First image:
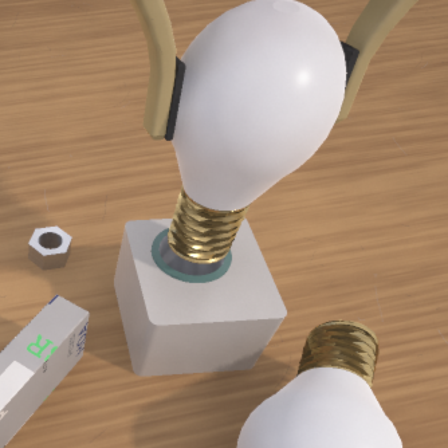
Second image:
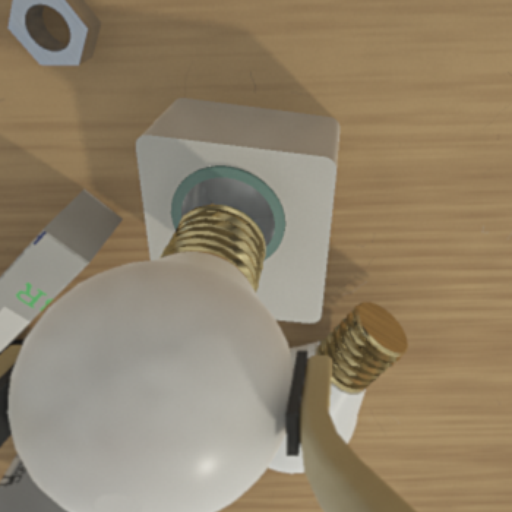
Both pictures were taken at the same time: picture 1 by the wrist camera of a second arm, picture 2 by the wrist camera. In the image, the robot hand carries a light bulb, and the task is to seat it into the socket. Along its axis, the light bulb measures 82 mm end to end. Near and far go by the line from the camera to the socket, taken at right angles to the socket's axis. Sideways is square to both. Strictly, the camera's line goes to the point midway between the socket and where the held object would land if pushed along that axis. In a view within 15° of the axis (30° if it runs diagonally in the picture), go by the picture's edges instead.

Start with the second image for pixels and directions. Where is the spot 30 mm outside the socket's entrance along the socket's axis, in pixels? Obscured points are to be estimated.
(204, 278)
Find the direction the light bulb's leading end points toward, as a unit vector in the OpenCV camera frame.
[-0.02, -0.59, 0.81]
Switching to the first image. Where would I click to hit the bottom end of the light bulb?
(197, 243)
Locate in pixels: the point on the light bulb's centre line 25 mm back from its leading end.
(217, 189)
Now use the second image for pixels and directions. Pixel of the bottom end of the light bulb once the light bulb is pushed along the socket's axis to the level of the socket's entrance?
(227, 229)
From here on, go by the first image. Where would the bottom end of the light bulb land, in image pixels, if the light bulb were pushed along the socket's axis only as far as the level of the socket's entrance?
(192, 257)
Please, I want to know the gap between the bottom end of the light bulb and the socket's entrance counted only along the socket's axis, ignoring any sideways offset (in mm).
7.6
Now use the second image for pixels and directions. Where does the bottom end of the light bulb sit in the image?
(222, 242)
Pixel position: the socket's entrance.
(228, 220)
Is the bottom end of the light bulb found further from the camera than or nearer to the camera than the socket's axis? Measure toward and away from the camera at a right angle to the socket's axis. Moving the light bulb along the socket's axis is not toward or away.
Further
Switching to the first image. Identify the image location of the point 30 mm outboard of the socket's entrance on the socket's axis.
(213, 190)
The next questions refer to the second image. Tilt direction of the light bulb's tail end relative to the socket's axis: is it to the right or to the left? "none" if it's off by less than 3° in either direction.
none
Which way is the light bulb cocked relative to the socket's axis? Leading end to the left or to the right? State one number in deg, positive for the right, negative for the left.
-1
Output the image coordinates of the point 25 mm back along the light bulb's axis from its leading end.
(202, 294)
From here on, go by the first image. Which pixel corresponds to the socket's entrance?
(191, 251)
